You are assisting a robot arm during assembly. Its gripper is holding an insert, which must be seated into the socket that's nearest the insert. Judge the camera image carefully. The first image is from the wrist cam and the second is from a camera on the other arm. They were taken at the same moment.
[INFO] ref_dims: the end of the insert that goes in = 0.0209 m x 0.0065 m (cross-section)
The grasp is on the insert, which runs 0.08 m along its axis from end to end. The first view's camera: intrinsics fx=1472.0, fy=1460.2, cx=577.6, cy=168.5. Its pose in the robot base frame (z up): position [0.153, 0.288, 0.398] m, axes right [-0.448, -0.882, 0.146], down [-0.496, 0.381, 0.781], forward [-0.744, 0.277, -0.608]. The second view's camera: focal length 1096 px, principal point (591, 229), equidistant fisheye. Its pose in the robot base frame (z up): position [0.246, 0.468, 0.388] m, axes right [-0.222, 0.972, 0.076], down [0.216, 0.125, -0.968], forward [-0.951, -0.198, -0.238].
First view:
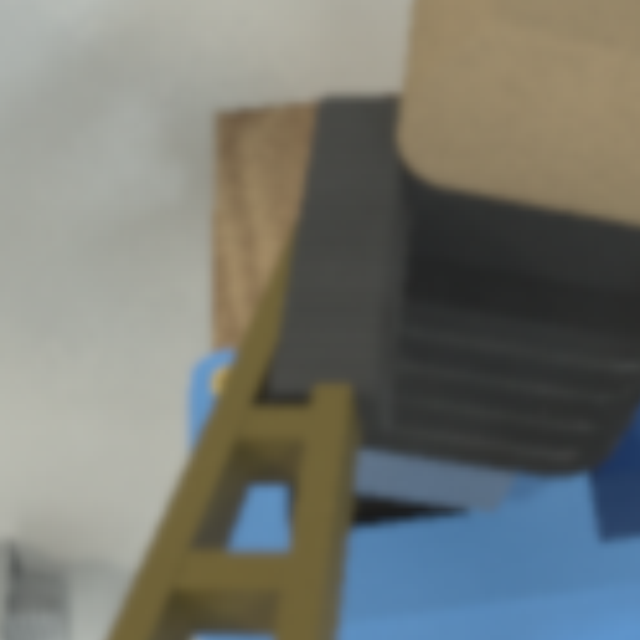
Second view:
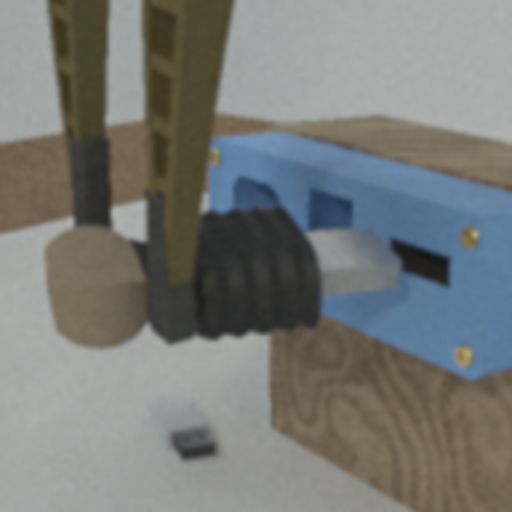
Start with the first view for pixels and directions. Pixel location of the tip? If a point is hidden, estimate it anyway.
(411, 477)
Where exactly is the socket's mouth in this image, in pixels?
(377, 497)
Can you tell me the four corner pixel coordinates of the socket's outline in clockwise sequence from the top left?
(286, 480), (463, 457), (469, 513), (288, 538)
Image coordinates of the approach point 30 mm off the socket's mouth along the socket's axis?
(348, 376)
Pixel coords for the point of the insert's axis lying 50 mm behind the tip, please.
(525, 228)
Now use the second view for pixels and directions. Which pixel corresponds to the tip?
(384, 256)
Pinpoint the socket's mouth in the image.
(419, 262)
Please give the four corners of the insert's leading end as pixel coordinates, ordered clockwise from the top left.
(370, 228), (401, 261), (399, 286), (369, 251)
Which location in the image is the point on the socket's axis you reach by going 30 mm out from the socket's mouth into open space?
(318, 282)
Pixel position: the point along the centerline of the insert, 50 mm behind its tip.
(179, 276)
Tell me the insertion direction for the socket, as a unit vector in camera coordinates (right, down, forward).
[0.64, -0.13, 0.75]
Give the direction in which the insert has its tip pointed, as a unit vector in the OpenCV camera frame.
[0.84, -0.08, 0.53]
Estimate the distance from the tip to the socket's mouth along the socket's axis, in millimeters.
6.9 mm
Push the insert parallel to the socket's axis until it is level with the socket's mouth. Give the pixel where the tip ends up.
(406, 252)
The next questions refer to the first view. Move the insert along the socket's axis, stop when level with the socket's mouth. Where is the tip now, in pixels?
(416, 502)
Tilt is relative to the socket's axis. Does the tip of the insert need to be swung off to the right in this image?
Yes.
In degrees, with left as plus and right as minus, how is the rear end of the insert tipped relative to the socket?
-17°
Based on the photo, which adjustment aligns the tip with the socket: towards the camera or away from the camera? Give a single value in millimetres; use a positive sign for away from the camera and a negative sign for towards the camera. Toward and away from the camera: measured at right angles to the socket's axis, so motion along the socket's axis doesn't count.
1.9
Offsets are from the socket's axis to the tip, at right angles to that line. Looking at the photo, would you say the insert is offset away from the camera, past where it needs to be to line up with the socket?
No
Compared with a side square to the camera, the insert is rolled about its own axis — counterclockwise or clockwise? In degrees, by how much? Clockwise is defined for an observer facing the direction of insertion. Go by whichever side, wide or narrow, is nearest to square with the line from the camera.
counterclockwise, 18°
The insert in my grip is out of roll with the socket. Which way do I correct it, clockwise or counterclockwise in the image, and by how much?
Counterclockwise, by 9°.
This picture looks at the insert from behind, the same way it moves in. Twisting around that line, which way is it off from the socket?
Clockwise.
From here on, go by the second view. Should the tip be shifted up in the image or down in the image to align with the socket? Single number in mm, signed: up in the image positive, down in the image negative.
-2.9
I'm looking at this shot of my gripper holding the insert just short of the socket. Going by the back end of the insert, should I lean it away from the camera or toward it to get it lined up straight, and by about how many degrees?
Toward the camera, 17°
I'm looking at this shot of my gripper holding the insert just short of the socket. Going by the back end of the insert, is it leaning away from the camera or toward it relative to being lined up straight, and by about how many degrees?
Away from the camera, 17°
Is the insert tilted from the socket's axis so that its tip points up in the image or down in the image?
down
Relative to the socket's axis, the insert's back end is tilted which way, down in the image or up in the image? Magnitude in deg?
up, 5°
